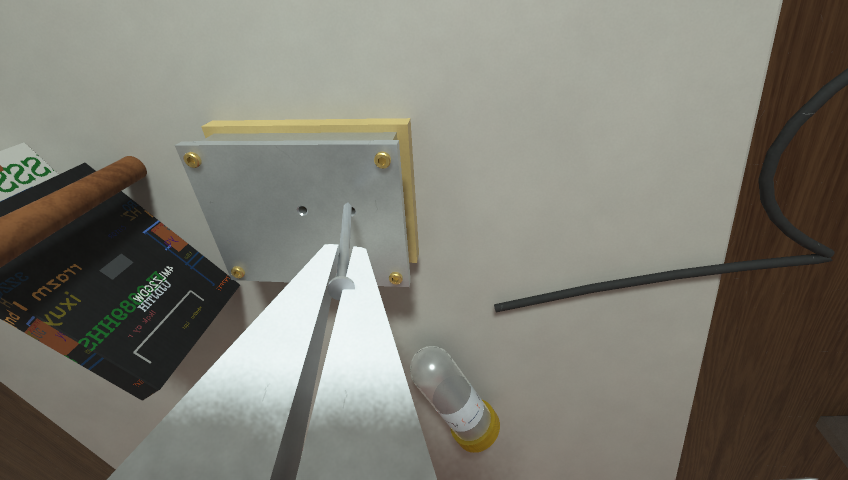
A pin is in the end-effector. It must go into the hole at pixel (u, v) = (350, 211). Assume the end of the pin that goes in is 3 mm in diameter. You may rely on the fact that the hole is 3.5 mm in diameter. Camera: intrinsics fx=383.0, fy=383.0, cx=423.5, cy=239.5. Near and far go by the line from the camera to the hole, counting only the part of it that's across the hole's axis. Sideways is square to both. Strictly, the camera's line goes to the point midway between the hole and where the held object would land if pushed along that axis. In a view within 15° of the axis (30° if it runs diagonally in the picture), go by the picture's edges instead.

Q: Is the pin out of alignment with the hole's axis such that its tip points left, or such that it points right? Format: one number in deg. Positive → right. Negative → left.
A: -10
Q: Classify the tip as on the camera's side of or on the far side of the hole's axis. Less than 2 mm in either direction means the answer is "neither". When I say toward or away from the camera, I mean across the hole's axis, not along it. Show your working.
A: Tip at (347, 202), hole at (350, 211)
Gap along the axis ≈ 5.4 mm
Pushed straight in, it lands at (351, 195)
Its miss has a component of 14.2 px towards the camera
Scale that way ≈ 2.15 px/mm
Offset = 14.2 / 2.15 = 6.6 mm
=> camera's side
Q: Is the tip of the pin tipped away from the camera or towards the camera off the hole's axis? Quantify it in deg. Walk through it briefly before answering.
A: Tip at (347, 202)
50 mm back along its center line: (342, 277)
If it were straight, that would be at (296, 293)
The difference has a component of 29.7 px towards the camera
At about 2.73 px/mm, that's 29.7 / 2.73 = 10.9 mm
Its rear end leans asin(10.9 / 50) = 13° that way, so its tip points away from the camera
=> 13° away
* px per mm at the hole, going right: 2.6
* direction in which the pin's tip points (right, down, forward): [-0.14, -0.47, 0.87]
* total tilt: 16°
